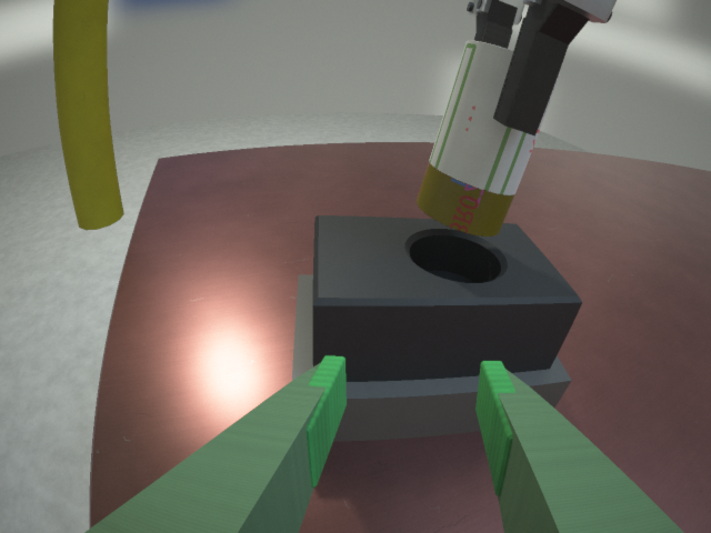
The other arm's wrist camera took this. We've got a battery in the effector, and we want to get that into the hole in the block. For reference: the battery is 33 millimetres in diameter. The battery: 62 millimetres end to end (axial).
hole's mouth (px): (456, 252)
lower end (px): (458, 215)
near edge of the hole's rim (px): (451, 277)
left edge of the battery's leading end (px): (416, 199)
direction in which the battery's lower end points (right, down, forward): [-0.25, 0.83, 0.50]
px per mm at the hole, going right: 2.7
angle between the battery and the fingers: 3 deg
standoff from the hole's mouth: 12 mm
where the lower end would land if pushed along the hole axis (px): (452, 243)
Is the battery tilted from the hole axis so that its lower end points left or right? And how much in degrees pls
left, 8 deg
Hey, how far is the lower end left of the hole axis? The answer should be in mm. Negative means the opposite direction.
2
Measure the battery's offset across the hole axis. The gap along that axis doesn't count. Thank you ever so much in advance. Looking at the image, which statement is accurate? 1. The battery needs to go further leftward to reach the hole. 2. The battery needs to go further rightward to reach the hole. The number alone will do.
2
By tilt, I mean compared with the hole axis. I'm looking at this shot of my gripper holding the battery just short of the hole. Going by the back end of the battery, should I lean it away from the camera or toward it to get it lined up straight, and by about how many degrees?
Toward the camera, 5°
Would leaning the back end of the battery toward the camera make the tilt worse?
No
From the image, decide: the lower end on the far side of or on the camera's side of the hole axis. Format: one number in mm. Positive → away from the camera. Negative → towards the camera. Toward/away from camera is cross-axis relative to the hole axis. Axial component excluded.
6
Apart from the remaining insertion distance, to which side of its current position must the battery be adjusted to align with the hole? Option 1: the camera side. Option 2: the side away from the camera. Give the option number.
1
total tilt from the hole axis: 10 deg
